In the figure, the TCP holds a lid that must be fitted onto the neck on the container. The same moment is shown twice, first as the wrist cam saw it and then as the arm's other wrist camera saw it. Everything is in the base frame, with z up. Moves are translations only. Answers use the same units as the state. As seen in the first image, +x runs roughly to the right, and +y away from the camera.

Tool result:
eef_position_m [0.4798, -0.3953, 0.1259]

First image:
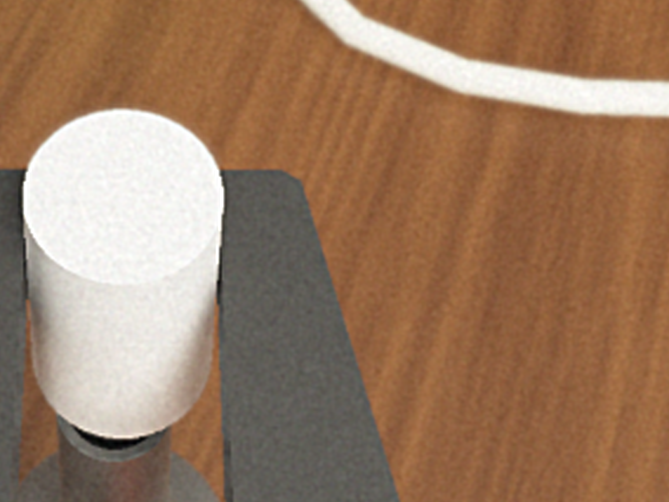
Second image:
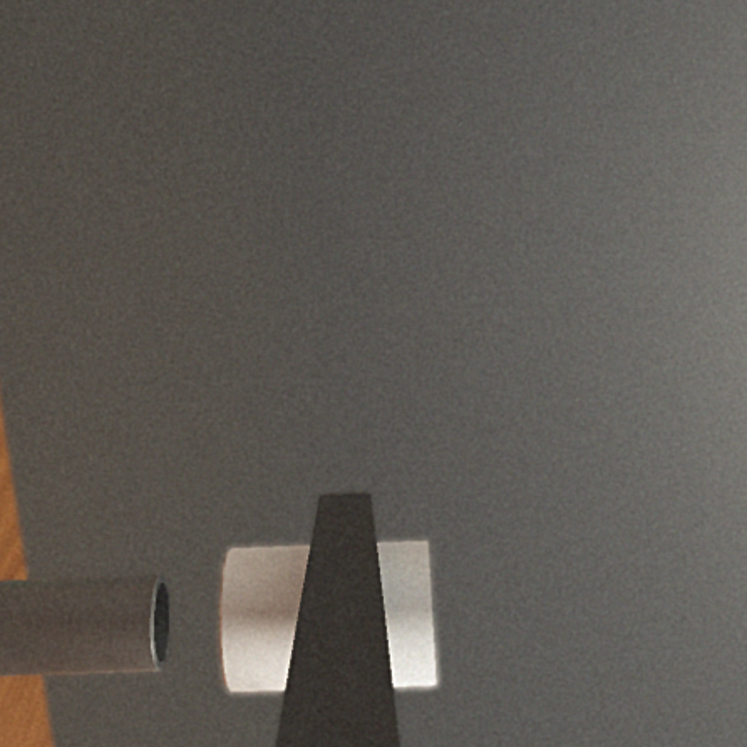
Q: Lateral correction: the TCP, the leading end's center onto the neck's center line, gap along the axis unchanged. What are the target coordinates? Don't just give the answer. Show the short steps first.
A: Now at [0.4798, -0.3953, 0.1259]
Move by [-0.0006, -0.0006, 0.0000]
x: 0.4798 - 0.0006 = 0.4792
y: -0.3953 - 0.0006 = -0.3959
z: 0.1259 + 0.0000 = 0.1259
=> [0.4792, -0.3959, 0.1259]
